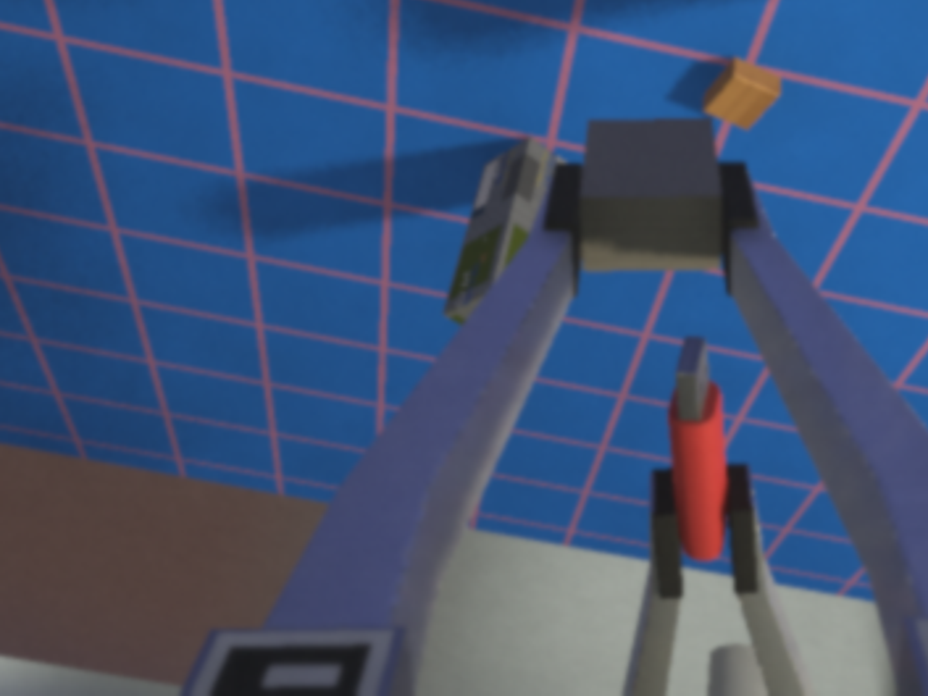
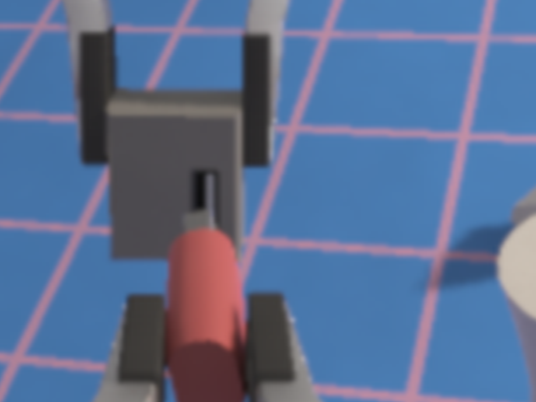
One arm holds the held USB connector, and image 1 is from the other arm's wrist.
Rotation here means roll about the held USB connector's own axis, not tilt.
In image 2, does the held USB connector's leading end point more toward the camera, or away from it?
Away
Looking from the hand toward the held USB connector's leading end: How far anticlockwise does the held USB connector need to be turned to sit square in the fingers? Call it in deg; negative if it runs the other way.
-12
